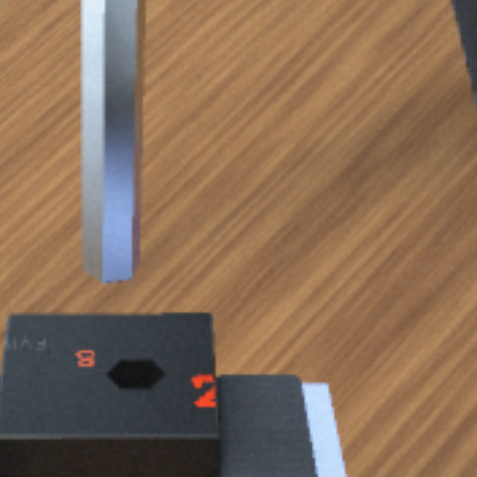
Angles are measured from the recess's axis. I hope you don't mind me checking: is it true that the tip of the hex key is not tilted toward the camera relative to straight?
Yes
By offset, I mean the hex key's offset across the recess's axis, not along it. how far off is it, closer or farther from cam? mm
closer, 4.5 mm
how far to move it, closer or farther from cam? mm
farther, 4.5 mm
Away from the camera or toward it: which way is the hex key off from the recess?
toward
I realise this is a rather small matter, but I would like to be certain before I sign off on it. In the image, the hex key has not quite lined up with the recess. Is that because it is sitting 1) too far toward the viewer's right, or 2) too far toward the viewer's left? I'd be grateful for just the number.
2
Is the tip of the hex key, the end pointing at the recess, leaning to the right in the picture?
No
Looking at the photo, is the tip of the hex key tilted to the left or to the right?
To the left.
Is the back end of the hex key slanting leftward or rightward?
It slants rightward.
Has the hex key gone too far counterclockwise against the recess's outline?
Yes
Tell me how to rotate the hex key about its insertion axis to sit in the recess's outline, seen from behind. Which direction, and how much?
Clockwise, 14 degrees
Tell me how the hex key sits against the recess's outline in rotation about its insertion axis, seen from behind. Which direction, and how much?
Counterclockwise, 14 degrees
